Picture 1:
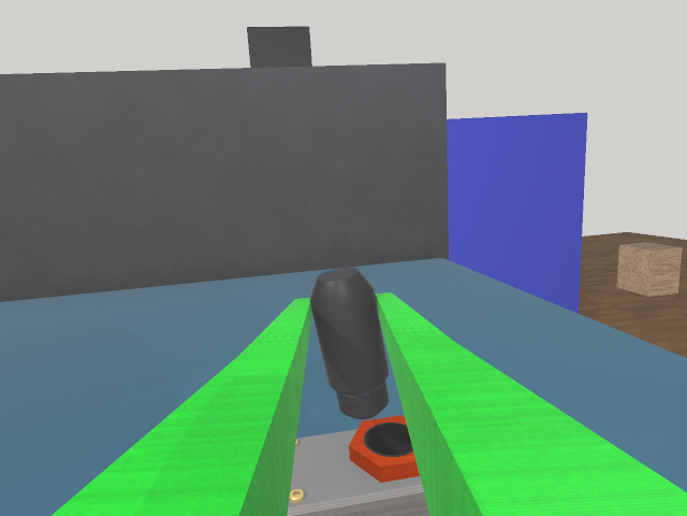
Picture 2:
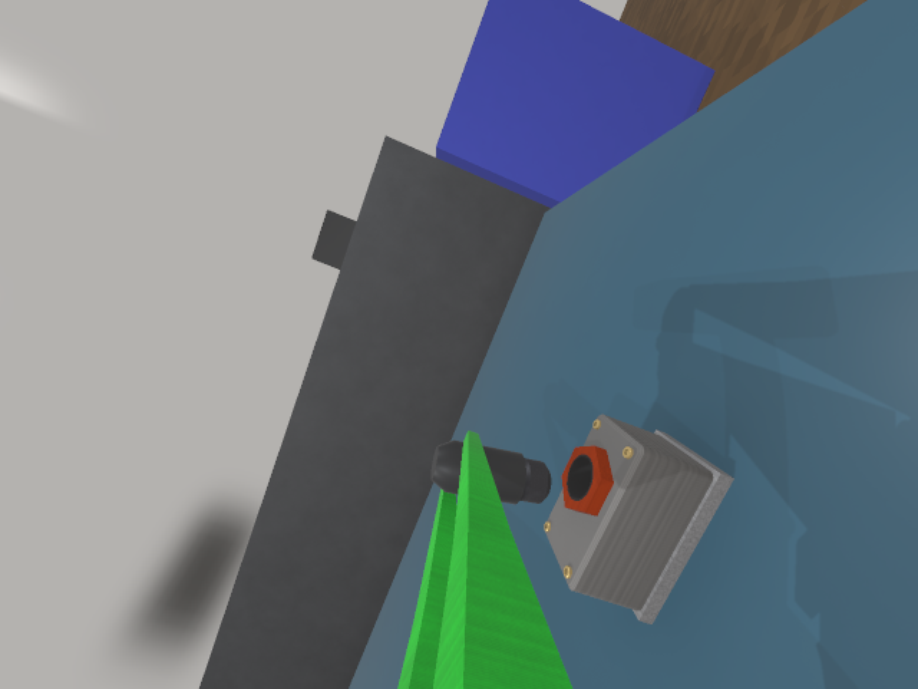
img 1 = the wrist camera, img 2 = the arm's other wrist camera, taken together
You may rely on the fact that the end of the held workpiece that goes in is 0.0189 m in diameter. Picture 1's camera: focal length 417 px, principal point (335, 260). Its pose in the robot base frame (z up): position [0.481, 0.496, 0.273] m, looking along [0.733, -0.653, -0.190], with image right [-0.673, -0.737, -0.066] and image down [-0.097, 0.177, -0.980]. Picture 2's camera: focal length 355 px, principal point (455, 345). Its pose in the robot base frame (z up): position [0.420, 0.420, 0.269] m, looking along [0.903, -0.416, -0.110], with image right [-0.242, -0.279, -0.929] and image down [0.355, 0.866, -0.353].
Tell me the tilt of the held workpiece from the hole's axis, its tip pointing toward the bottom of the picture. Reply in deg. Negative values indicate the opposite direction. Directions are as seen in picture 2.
-8
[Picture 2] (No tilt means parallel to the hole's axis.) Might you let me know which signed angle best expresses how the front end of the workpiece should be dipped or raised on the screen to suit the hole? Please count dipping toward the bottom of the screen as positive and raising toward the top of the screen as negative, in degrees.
+8°
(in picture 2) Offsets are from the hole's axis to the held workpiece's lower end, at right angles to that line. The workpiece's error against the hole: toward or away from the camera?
Away
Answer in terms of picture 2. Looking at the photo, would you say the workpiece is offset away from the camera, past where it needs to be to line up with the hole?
Yes
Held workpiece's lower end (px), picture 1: (365, 408)
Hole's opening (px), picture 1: (391, 438)
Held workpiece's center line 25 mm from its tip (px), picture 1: (352, 348)
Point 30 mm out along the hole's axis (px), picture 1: (388, 365)
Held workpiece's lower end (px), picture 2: (545, 483)
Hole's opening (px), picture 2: (579, 477)
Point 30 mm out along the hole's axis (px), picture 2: (520, 456)
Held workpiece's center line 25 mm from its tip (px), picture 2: (494, 473)
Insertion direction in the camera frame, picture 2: [0.93, 0.35, 0.11]
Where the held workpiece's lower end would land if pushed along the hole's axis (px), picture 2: (569, 491)
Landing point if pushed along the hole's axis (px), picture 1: (367, 439)
